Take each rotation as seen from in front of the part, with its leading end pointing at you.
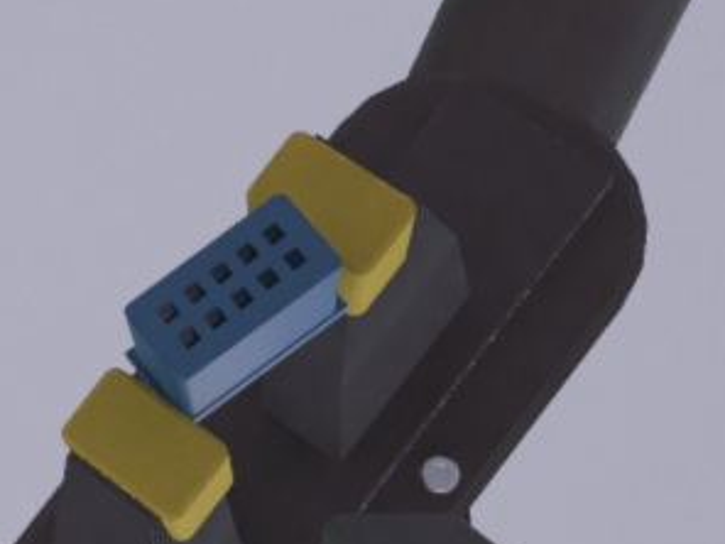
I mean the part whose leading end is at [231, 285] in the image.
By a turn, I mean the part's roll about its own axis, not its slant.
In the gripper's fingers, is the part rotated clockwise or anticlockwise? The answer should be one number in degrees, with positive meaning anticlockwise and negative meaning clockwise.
-15.4
